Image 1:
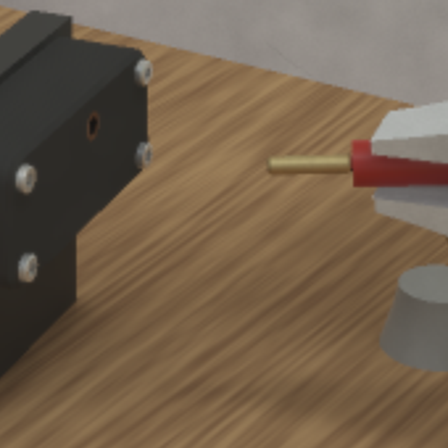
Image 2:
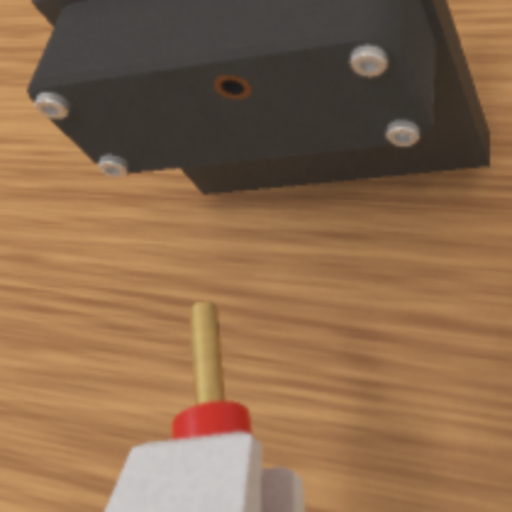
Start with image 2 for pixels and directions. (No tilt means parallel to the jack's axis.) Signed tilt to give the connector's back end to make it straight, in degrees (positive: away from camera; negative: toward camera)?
+14°
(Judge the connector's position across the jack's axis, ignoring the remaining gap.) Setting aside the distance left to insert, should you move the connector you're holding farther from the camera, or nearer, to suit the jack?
Nearer
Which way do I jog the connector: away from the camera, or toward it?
toward
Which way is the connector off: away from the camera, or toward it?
away
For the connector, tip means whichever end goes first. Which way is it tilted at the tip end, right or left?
left
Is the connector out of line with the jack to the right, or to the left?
right
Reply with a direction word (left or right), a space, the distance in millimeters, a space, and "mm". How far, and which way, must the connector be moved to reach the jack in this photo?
left 3 mm
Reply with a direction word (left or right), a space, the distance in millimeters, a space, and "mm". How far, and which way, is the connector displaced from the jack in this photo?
right 3 mm
